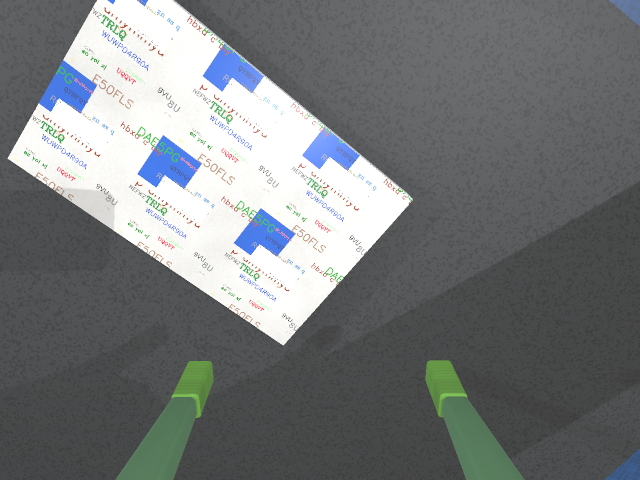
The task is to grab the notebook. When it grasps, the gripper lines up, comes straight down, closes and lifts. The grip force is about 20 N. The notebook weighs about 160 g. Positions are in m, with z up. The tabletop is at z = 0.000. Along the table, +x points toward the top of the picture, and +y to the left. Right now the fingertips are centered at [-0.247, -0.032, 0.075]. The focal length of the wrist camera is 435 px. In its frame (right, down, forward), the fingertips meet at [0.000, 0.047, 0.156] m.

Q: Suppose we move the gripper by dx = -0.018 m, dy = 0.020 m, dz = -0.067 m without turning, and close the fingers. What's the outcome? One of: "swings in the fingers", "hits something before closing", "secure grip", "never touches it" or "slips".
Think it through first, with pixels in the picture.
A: Open fingertips: [207, 321] and [354, 321]
Their height above the table: 0.008 m
Way in: clear.
The fingers overlap it by 0.005 m from their tips.
They meet a corner or a slope.
That's too steep for friction to hold.
Answer: slips

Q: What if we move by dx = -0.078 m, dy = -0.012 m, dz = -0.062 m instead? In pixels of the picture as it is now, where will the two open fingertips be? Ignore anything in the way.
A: [271, 423] and [410, 423]

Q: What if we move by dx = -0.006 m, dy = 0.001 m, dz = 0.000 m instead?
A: [212, 385] and [422, 385]

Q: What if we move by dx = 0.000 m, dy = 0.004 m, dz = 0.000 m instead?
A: [200, 371] and [413, 370]

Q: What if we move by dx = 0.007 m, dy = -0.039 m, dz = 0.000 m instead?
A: [321, 353] and [536, 352]
